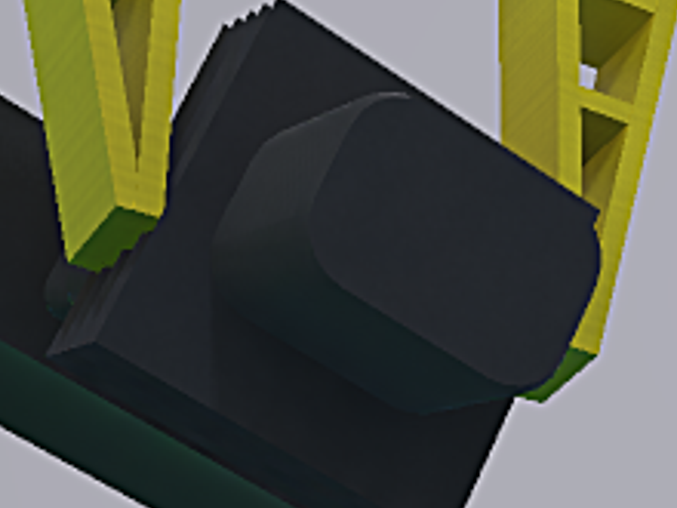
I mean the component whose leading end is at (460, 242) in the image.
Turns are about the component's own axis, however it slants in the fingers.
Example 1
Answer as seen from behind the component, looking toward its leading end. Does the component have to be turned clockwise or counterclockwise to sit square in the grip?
Clockwise
